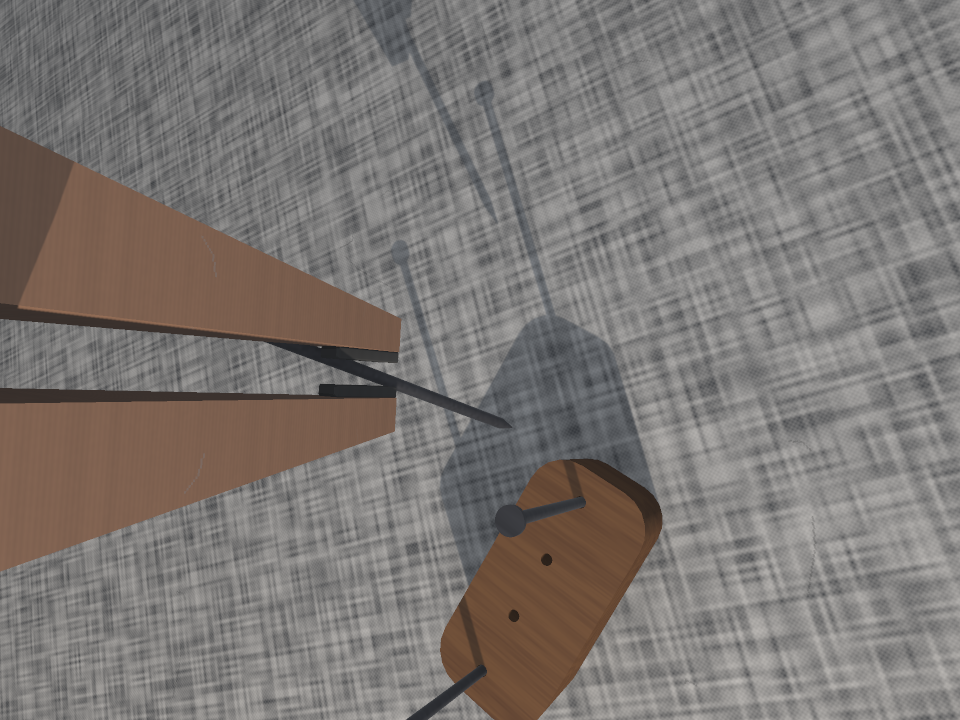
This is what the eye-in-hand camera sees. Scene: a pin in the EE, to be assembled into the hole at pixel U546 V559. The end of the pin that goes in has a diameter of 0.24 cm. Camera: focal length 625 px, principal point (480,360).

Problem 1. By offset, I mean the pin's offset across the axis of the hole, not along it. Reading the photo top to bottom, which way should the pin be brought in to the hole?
Toward the bottom

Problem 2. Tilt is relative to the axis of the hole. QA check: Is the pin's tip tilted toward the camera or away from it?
The tip is tilted 20° toward the camera.

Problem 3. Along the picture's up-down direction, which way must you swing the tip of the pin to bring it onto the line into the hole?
Upward
